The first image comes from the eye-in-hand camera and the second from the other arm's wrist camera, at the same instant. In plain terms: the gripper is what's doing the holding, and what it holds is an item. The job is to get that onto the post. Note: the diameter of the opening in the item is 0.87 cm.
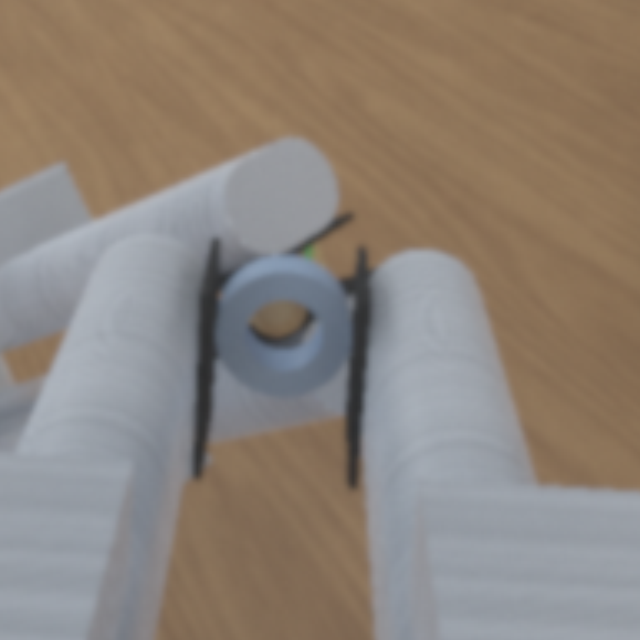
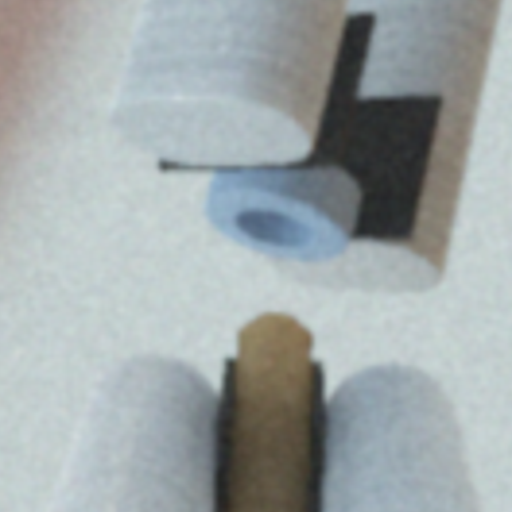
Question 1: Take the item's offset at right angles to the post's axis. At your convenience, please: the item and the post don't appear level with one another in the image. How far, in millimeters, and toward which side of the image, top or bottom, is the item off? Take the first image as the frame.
Toward the top, 1.0 mm
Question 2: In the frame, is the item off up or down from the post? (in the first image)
up
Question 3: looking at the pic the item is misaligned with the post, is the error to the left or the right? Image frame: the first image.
to the right
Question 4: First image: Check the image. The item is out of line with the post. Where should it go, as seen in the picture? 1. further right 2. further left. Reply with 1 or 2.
2
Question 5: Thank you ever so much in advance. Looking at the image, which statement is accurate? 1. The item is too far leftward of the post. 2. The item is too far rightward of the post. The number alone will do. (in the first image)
2
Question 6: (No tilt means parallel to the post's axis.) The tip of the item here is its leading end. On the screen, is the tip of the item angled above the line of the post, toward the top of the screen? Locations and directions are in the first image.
Yes
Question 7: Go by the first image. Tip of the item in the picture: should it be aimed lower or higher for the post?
lower
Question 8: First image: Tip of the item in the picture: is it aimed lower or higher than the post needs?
higher
